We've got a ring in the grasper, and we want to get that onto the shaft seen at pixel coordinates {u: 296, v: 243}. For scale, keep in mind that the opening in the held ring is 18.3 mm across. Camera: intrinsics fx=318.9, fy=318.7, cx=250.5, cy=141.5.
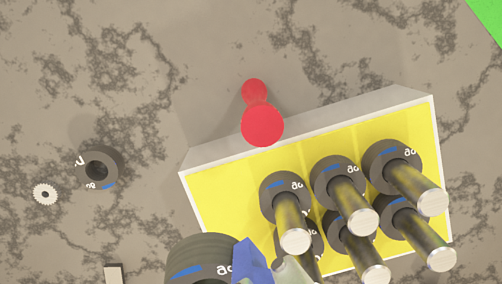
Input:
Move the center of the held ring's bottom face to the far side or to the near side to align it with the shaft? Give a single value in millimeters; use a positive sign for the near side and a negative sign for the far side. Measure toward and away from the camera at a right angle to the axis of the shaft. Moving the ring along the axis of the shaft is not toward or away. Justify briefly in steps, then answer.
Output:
Leading end at x=207, y=261, shaft at x=296, y=243
Gap along the axis ≈ 29.7 mm
Pushed straight on, it lands at x=213, y=223
Its miss has a component of 26.1 px to the near side
Scale that way ≈ 1.66 px/mm
Offset = 26.1 / 1.66 = 15.7 mm
So: -15.7
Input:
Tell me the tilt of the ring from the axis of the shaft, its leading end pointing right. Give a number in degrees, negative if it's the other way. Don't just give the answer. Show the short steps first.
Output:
Leading end at x=207, y=261
10 mm back along its center line: x=208, y=281
If it were straight, that would be at x=205, y=278
The difference has a component of 2.3 px right
At about 2.54 px/mm, that's 2.3 / 2.54 = 0.9 mm
Its rear end leans asin(0.9 / 10) = 5° that way, so its leading end points left
So: -5
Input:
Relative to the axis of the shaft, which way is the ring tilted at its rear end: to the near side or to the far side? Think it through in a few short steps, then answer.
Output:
Leading end at x=207, y=261
10 mm back along its center line: x=208, y=281
If it were straight, that would be at x=205, y=278
The difference has a component of 4.2 px to the far side
At about 2.09 px/mm, that's 4.2 / 2.09 = 2.0 mm
Its rear end leans asin(2.0 / 10) = 12° that way, so its leading end points to the near side
So: far side
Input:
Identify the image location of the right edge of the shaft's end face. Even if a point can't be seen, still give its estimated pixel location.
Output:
x=309, y=242
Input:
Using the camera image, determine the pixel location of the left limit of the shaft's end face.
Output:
x=282, y=244
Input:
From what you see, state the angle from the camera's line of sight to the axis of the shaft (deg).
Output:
36
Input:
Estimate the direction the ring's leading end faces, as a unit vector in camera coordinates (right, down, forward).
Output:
[-0.13, -0.48, 0.87]
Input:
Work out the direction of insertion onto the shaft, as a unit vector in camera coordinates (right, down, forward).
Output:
[-0.03, -0.30, 0.95]
